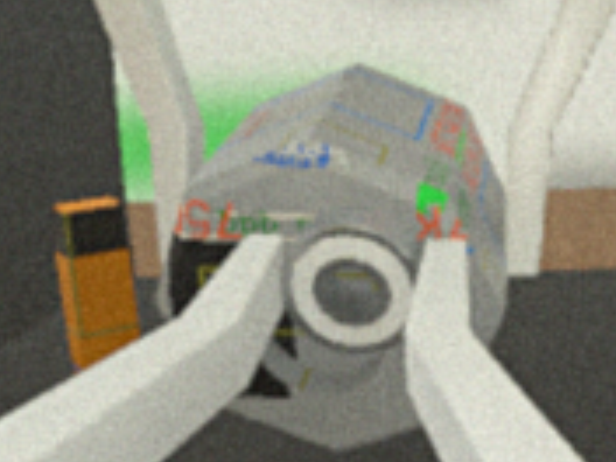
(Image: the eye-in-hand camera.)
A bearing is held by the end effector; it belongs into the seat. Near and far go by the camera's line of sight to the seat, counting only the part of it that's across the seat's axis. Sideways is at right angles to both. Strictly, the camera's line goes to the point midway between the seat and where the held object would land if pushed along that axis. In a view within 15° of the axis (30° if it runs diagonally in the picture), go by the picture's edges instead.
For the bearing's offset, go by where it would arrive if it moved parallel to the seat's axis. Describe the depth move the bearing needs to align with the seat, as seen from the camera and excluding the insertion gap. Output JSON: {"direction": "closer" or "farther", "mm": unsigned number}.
{"direction": "farther", "mm": 14.2}
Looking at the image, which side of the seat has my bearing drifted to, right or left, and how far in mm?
Right, 2.3 mm
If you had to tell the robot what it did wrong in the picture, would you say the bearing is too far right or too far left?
I'd say it's too far right.
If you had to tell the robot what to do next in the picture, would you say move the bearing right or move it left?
I'd say move it left.
